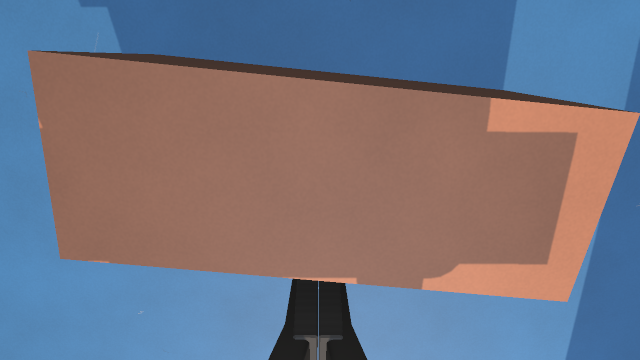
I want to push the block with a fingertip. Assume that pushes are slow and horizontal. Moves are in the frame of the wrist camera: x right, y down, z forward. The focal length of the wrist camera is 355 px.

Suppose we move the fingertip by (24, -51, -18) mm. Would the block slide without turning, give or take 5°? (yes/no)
no

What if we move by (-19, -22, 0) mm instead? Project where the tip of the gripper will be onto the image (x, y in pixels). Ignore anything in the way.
(266, 212)

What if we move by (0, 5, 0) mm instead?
(318, 283)
